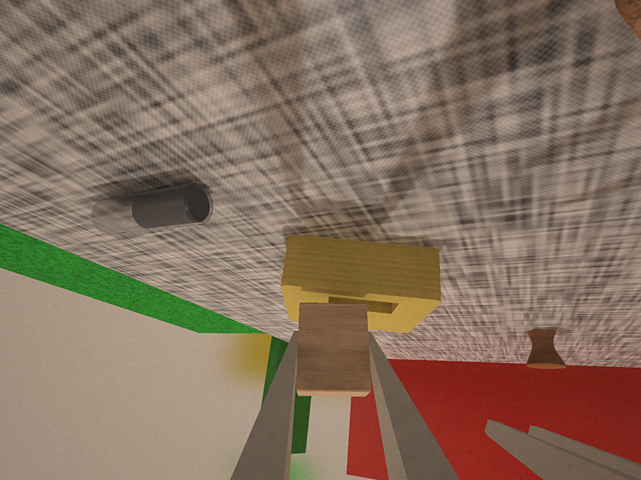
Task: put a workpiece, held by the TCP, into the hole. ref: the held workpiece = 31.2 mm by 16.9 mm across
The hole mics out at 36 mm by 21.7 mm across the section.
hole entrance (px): (361, 305)
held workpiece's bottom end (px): (332, 308)
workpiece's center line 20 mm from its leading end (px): (332, 350)
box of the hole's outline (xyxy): [327, 296, 399, 313]
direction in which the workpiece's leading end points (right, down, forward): [0.01, -0.87, 0.48]
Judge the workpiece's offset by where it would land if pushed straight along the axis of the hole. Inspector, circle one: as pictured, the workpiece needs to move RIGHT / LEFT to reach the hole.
Right
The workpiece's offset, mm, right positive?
-14.8 mm
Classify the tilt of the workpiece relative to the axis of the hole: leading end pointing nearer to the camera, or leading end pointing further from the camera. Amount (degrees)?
3.8 degrees further
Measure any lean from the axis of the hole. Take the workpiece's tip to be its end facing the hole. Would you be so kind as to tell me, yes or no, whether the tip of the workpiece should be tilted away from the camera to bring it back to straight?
No
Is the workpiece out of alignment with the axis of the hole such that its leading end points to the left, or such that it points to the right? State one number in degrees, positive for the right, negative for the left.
-5.5
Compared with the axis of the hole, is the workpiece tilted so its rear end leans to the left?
no
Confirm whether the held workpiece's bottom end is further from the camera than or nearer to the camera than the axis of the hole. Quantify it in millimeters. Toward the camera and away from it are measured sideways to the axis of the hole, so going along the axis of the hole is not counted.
20.8 mm nearer
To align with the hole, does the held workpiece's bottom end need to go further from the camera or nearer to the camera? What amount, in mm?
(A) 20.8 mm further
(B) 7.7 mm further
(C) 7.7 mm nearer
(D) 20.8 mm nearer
A
